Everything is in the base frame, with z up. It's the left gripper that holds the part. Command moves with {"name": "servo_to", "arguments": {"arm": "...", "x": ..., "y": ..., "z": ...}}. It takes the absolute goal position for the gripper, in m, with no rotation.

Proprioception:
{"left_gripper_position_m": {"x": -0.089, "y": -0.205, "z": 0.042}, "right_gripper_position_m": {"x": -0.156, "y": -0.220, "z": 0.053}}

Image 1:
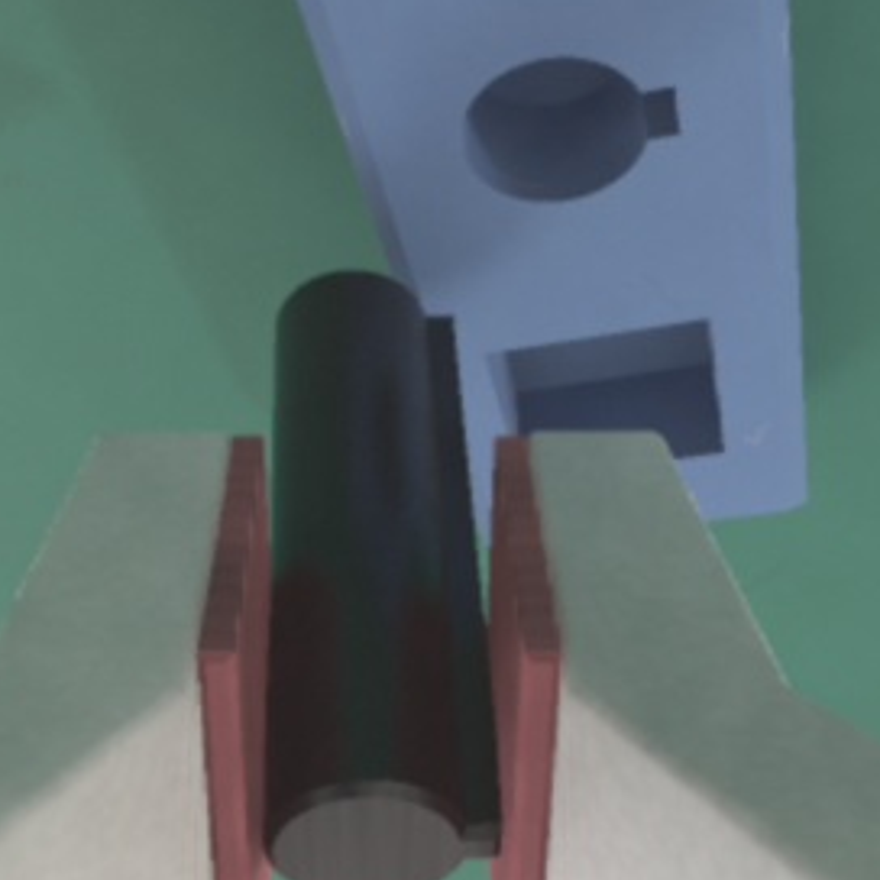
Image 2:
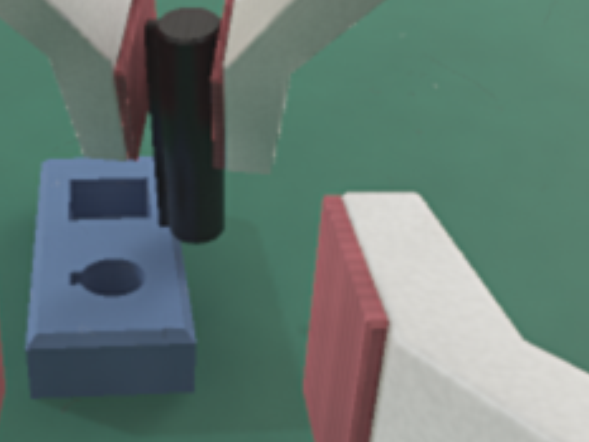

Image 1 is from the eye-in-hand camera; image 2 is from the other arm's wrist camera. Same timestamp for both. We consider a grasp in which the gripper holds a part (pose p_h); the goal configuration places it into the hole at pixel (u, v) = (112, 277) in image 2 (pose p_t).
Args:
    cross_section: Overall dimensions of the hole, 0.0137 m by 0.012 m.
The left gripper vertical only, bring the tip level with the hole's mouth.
{"name": "servo_to", "arguments": {"arm": "left", "x": -0.089, "y": -0.205, "z": 0.039}}

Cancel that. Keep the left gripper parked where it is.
{"name": "servo_to", "arguments": {"arm": "left", "x": -0.089, "y": -0.205, "z": 0.042}}
